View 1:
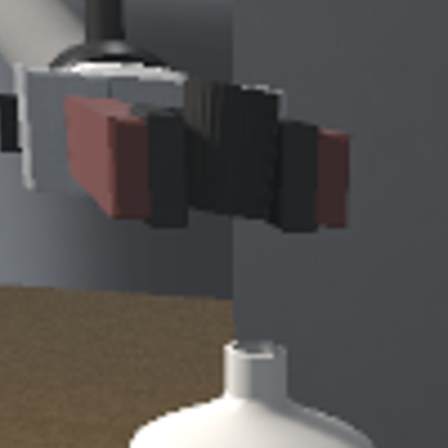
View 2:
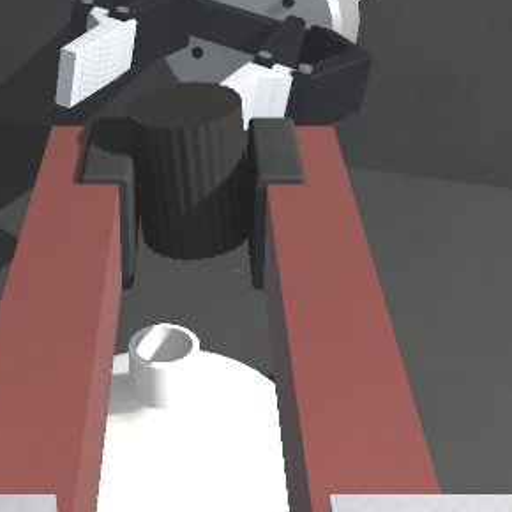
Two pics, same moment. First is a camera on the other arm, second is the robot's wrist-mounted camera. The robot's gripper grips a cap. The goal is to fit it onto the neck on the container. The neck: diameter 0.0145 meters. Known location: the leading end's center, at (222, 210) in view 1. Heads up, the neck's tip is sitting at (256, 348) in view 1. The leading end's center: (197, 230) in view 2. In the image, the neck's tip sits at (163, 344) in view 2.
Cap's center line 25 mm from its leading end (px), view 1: (233, 88)
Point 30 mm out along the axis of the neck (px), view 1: (257, 214)
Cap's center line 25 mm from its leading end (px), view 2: (183, 108)
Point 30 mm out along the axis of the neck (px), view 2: (161, 216)
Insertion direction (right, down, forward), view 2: [0.00, 0.90, 0.43]
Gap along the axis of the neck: 30 mm
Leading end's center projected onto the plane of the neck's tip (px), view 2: (197, 360)
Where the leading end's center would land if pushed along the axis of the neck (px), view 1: (223, 343)

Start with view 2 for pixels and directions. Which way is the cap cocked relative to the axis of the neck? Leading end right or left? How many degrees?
Right, 5.6 degrees

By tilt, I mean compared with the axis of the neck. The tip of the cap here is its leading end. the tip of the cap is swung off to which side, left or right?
right

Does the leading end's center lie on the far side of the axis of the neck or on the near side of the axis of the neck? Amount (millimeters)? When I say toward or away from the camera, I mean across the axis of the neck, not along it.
Near side, 5 mm
